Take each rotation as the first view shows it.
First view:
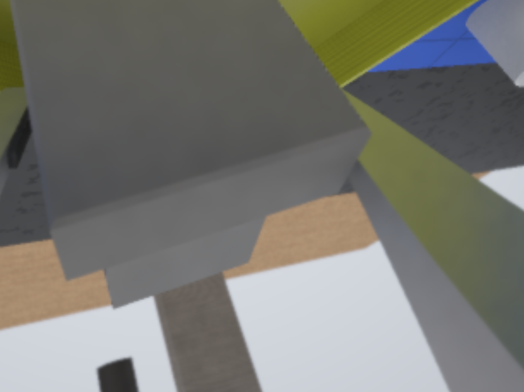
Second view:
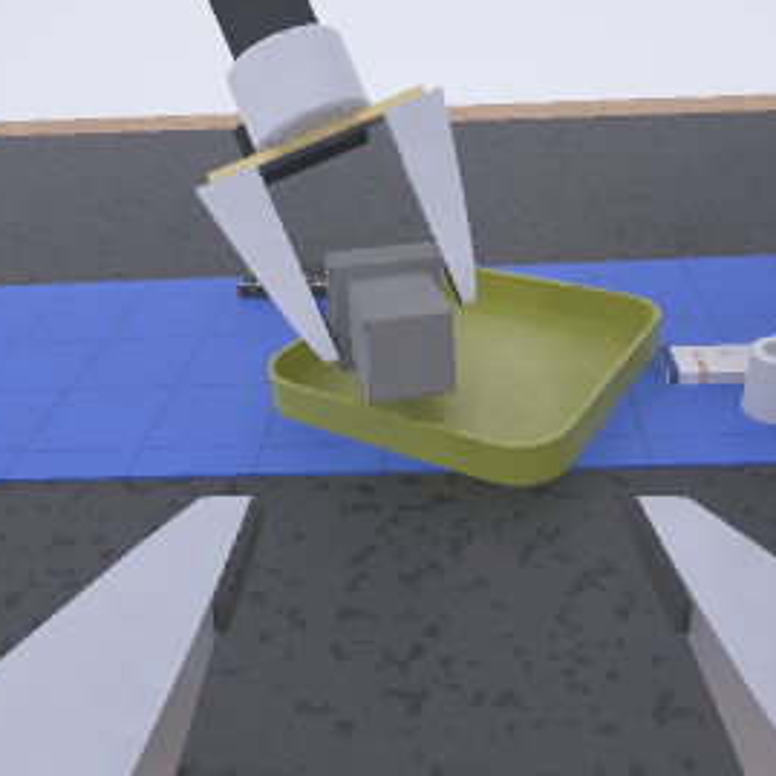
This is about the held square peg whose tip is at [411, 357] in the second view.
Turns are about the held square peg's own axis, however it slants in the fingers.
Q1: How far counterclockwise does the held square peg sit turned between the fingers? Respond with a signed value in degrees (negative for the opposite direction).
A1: +18
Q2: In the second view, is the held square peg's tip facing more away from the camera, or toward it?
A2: Toward
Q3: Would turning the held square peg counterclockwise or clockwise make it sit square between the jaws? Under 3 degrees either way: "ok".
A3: Clockwise
